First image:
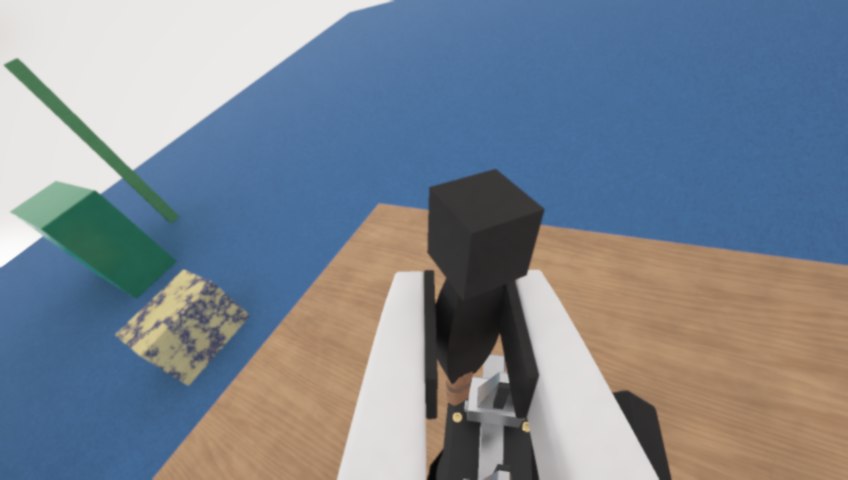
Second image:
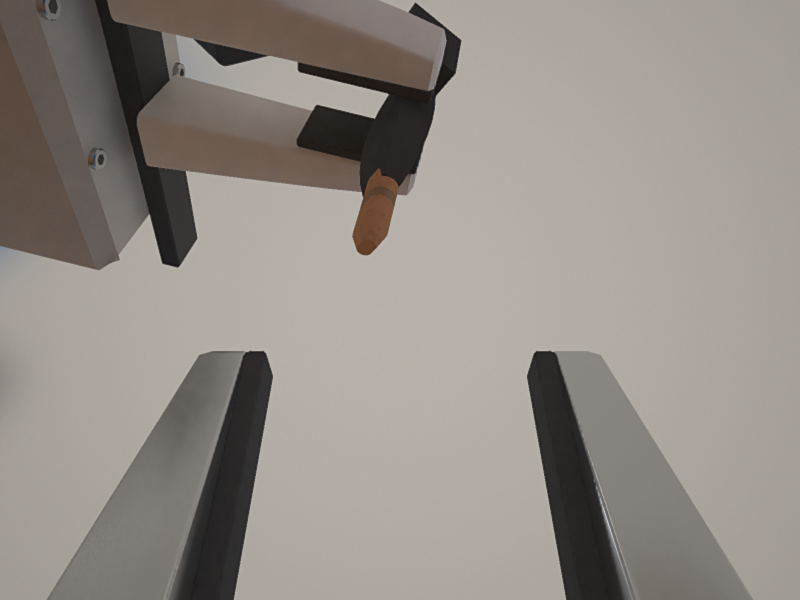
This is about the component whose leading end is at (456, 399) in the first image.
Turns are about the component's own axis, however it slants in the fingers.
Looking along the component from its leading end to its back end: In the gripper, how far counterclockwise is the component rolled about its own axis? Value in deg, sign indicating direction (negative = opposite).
-27

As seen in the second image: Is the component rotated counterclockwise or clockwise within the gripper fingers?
Clockwise

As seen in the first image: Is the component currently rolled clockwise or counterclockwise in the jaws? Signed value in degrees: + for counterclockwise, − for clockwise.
27

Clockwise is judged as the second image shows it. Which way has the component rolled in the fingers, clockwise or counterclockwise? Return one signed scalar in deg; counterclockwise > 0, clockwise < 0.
-27
